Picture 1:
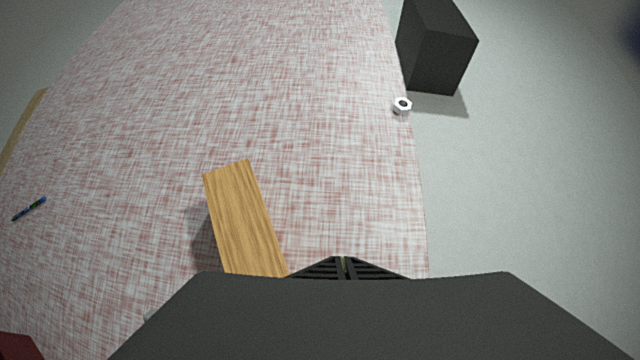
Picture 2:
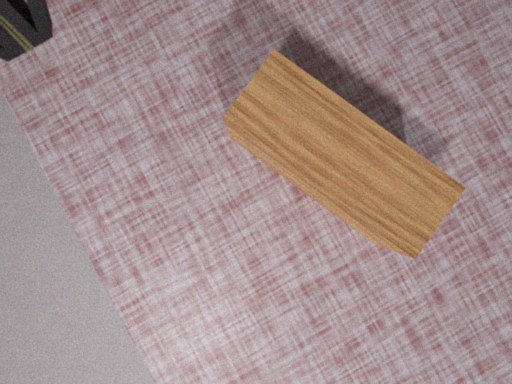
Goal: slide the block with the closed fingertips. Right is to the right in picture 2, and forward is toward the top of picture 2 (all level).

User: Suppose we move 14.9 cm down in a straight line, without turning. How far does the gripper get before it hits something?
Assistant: All the way
